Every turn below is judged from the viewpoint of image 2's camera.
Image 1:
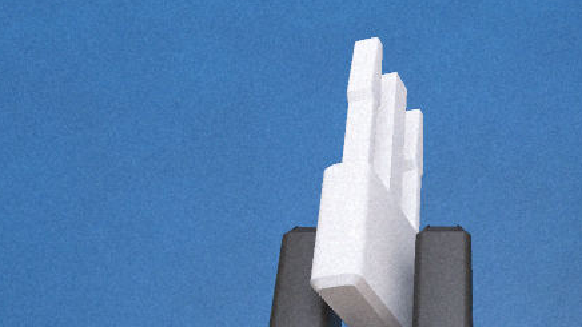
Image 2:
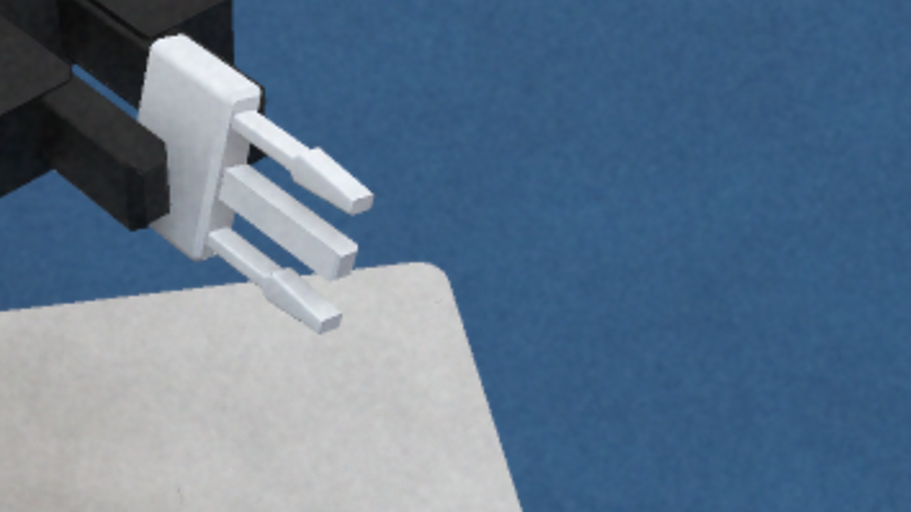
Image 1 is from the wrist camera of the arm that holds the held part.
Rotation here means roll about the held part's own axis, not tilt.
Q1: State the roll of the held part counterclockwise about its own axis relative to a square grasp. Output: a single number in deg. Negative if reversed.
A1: -16
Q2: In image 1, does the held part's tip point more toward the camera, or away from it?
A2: away
